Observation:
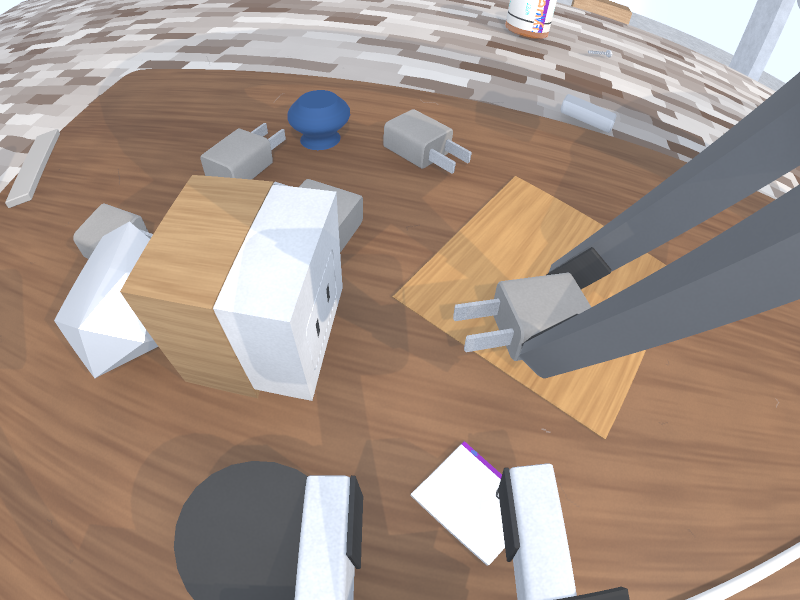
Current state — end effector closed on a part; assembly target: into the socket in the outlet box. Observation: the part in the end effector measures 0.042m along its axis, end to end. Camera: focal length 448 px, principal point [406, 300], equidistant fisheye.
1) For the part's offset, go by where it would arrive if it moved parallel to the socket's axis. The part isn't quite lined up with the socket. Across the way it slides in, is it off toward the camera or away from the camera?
away

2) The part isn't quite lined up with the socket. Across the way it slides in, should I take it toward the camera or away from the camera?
toward

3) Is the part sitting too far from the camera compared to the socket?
Yes

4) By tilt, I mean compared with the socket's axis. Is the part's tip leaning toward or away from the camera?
It's leaning toward the camera.

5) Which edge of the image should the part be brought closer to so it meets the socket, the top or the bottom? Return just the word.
bottom

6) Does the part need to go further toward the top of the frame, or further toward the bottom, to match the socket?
Further toward the bottom

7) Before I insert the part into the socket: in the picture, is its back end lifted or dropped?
Lifted

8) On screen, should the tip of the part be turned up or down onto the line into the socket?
up
